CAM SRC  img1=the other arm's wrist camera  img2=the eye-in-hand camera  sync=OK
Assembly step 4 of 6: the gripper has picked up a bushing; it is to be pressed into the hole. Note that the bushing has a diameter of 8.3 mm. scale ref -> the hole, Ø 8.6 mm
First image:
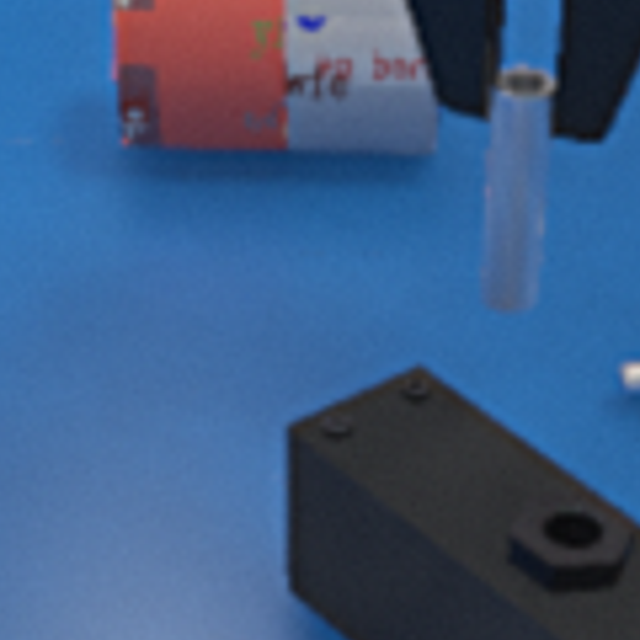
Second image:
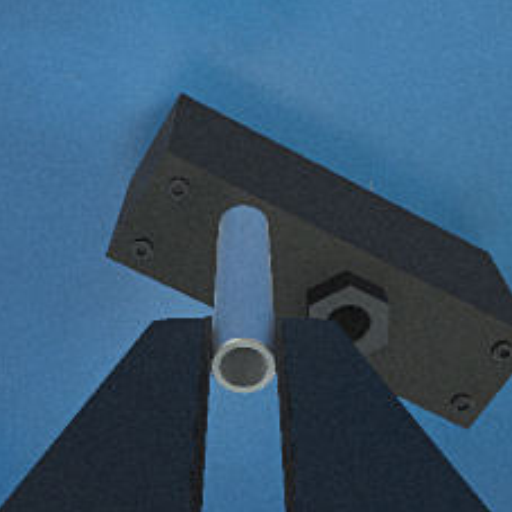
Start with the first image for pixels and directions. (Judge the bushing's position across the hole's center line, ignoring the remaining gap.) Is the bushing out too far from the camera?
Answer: Yes
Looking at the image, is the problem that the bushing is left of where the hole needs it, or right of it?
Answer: It's left of it.
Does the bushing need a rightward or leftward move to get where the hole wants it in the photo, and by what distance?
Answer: Rightward, 12.3 mm
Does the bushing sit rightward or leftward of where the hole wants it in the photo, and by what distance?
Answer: Leftward, 12.3 mm
